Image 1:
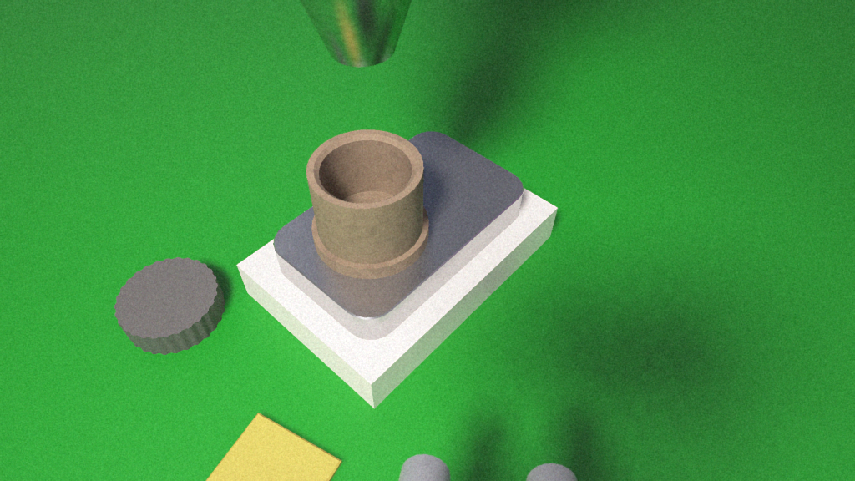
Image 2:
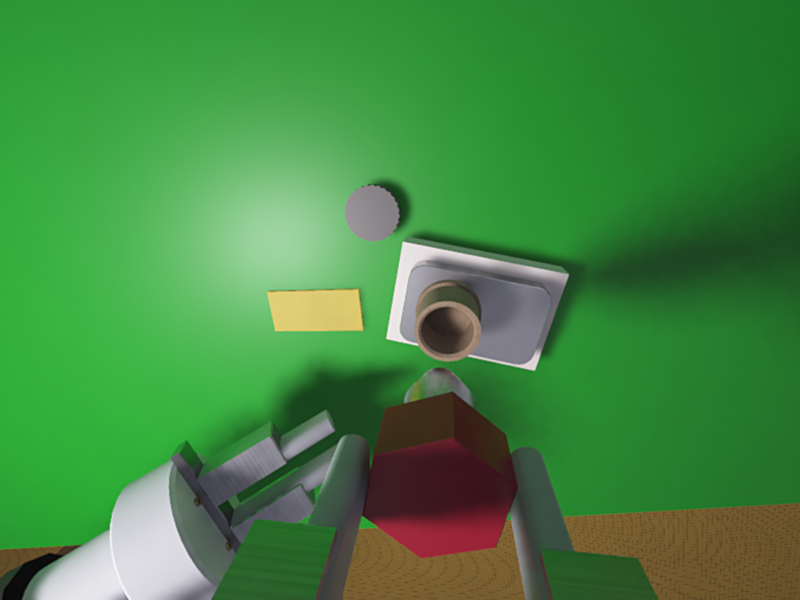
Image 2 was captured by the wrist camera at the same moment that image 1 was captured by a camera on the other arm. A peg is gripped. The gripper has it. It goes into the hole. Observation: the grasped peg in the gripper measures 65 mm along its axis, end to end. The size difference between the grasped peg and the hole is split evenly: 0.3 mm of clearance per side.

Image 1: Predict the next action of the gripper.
Tilt the peg's rear end 2° nearer to the camera, pivoting on its tip. Shift the peg 2.1 mm to the left and 4.8 mm further from the camera. Then guide it straight in.
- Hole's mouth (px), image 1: [365, 166]
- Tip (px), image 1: [362, 49]
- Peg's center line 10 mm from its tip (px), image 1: [358, 11]
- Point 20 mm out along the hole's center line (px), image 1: [360, 115]
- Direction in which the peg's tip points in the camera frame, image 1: [0.00, 0.68, 0.73]
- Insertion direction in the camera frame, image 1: [-0.01, 0.65, 0.76]
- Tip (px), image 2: [439, 383]
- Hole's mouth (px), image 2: [447, 332]
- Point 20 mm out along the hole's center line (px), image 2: [446, 349]
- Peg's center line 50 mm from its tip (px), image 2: [437, 466]
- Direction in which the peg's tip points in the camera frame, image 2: [0.12, -0.33, 0.94]
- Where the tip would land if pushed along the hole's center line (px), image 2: [442, 339]
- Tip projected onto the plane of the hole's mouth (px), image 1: [372, 176]
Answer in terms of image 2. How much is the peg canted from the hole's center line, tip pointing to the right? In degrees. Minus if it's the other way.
-1
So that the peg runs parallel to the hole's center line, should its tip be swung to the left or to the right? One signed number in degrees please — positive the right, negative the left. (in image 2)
+1
